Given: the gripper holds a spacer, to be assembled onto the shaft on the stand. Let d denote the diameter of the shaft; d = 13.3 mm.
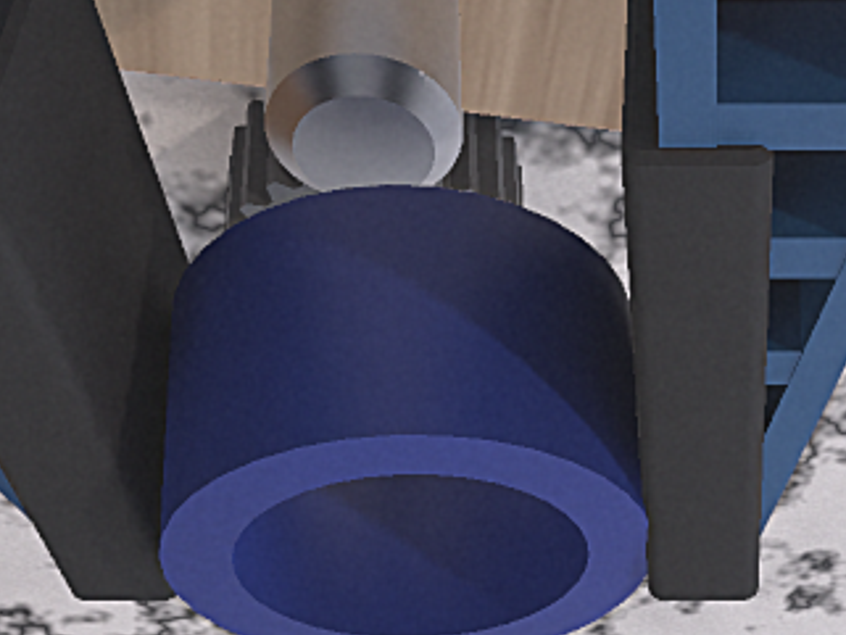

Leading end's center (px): (408, 331)
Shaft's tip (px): (364, 150)
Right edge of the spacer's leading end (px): (630, 336)
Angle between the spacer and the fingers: 98 degrees
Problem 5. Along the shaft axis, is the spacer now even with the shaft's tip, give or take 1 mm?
No
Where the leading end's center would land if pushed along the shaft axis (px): (407, 147)
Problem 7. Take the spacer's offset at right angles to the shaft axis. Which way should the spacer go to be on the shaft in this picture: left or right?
left
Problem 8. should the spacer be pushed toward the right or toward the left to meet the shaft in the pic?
toward the left
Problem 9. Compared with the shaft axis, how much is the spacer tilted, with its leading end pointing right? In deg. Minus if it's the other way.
-1
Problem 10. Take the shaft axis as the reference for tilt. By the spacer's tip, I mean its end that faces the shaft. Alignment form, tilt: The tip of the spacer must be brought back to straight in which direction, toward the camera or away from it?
The tip must be brought back 5° away from the camera.
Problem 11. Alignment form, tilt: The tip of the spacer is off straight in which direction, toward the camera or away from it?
The tip is off straight by 5° toward the camera.
